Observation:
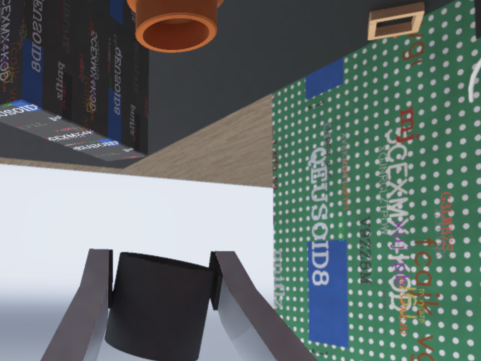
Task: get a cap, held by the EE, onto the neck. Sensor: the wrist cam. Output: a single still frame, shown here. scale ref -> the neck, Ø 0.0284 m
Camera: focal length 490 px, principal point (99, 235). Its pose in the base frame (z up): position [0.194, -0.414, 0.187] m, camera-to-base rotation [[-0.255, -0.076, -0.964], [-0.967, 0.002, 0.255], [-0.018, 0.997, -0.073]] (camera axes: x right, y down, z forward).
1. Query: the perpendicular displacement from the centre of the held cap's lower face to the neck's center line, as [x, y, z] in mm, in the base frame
[3.4, -2.9, 0.0]

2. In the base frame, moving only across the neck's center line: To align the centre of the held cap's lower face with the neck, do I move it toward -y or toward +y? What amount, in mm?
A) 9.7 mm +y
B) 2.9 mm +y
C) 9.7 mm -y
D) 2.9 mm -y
D

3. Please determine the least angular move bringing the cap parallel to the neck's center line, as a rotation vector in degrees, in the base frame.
[11, 4, 0]

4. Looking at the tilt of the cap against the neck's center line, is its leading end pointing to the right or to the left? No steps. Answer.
Right

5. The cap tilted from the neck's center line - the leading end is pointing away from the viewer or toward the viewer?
Toward

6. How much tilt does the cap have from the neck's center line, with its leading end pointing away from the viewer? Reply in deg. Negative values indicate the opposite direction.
-5.6

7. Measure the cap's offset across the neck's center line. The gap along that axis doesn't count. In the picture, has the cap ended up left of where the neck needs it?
Yes

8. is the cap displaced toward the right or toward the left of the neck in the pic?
toward the left

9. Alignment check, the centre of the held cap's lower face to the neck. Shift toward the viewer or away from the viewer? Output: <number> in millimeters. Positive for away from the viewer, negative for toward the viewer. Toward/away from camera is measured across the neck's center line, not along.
-3.7

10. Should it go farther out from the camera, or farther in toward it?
Farther in toward the camera, 3.7 mm.

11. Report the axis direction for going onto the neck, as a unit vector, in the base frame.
[0.00, 0.00, -1.00]

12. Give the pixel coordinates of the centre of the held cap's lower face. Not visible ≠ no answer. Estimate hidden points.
(166, 260)

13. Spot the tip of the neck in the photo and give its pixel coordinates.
(175, 35)

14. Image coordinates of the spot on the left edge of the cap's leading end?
(120, 252)

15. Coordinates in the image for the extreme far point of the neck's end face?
(175, 52)

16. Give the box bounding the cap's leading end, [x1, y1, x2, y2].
[120, 251, 214, 270]

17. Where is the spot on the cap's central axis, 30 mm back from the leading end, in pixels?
(151, 344)

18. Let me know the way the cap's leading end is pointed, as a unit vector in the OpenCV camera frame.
[0.17, -0.98, -0.05]

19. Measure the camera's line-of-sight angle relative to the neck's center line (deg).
63.7°

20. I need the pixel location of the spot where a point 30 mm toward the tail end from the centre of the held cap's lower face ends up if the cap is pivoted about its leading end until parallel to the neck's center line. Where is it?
(166, 347)

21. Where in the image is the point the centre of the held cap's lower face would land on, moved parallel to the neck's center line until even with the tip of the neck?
(168, 40)

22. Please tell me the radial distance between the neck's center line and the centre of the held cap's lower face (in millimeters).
4.4 mm
